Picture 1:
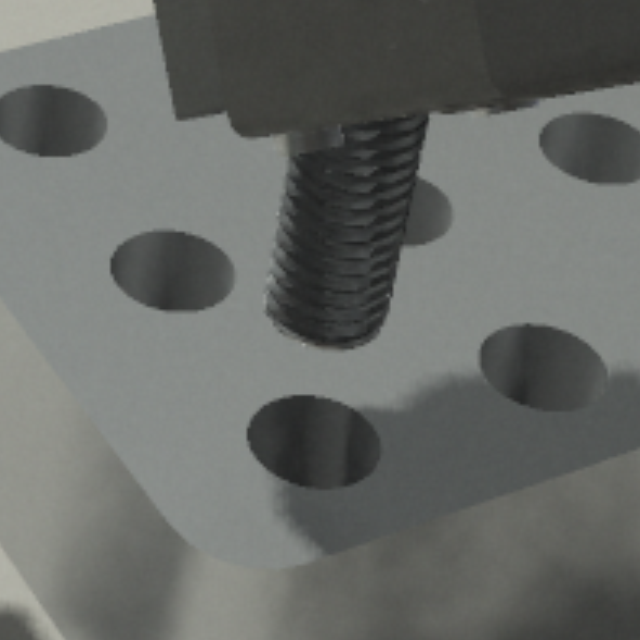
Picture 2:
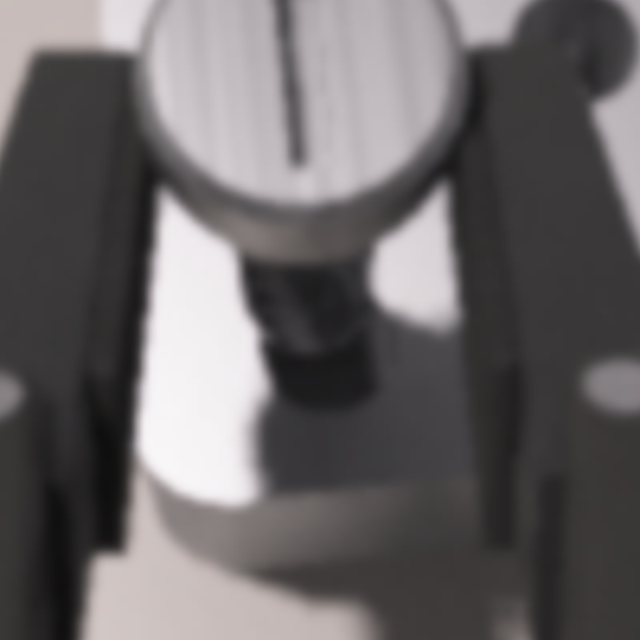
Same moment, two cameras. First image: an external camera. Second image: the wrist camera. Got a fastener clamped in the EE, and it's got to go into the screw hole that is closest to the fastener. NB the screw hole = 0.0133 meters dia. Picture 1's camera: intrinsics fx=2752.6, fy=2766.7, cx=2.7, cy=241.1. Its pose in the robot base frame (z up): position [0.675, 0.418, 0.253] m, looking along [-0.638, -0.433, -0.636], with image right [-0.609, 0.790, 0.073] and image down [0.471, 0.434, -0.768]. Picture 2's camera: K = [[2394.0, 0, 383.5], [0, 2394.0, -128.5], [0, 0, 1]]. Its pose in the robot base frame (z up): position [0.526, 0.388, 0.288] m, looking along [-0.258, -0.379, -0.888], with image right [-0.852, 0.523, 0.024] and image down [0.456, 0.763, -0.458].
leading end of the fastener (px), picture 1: [324, 311]
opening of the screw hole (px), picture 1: [314, 441]
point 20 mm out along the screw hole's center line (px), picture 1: [345, 286]
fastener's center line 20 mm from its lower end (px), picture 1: [356, 143]
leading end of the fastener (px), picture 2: [306, 289]
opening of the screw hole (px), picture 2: [327, 344]
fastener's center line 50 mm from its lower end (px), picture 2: [301, 73]
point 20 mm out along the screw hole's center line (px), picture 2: [328, 278]
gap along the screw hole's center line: 17.5 mm
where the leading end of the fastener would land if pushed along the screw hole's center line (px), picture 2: [307, 345]
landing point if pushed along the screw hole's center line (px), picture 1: [297, 446]

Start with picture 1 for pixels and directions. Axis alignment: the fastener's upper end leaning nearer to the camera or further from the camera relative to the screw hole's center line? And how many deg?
0°

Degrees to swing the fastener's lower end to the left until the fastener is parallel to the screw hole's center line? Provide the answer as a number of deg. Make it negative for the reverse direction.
0

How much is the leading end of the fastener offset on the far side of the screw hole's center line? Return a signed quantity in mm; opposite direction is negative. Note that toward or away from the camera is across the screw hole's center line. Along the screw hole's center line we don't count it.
-1.2

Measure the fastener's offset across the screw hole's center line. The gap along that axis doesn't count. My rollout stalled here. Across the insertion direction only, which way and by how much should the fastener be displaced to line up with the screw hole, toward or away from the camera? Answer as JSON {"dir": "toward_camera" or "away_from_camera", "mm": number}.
{"dir": "away_from_camera", "mm": 1.2}

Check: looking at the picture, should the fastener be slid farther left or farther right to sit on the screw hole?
Farther right
